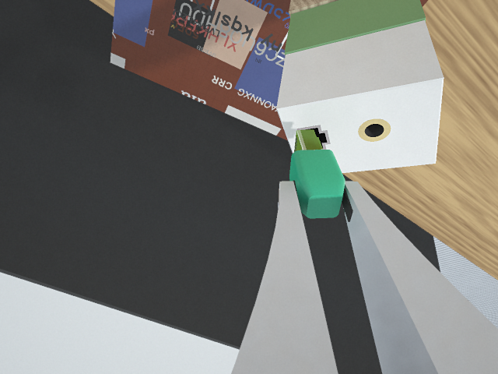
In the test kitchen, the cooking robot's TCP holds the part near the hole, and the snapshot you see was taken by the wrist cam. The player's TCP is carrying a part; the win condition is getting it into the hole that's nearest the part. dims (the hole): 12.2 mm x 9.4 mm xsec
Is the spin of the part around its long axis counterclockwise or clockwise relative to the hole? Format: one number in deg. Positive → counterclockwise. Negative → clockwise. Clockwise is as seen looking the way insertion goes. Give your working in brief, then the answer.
Across its leading end, its midline runs from (292, 142) to (314, 142)
Matched to the hole, that would run from (292, 146) to (314, 139)
So it's rolled about 20° clockwise
=> -20
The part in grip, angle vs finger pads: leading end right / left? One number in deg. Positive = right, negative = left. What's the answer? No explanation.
-3
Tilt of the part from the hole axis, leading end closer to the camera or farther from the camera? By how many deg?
Farther, 12 degrees
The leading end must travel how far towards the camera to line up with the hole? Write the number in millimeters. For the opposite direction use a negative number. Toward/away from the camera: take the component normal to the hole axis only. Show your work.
Leading end at (303, 142), hole at (312, 139)
Gap along the axis ≈ 8.9 mm
Pushed straight in, it lands at (304, 127)
Its miss has a component of 12.1 px closer to the camera
Scale that way ≈ 1.8 px/mm
Offset = 12.1 / 1.8 = 6.7 mm
=> -6.7
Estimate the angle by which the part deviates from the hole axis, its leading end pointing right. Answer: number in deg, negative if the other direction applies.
-13
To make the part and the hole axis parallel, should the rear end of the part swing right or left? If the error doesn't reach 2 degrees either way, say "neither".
Left
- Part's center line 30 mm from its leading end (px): (319, 193)
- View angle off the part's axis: 34 degrees
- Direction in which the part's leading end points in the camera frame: [-0.05, -0.64, 0.77]
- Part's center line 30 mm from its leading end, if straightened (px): (297, 206)
